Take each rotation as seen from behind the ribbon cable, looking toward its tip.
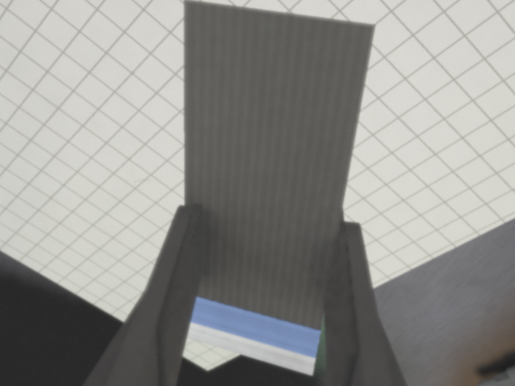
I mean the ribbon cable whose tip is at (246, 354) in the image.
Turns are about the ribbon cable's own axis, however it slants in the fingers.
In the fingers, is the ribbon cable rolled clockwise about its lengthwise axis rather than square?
Yes
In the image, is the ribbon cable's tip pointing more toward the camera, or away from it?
Away
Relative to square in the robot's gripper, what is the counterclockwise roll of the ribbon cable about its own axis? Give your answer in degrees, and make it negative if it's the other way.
-13
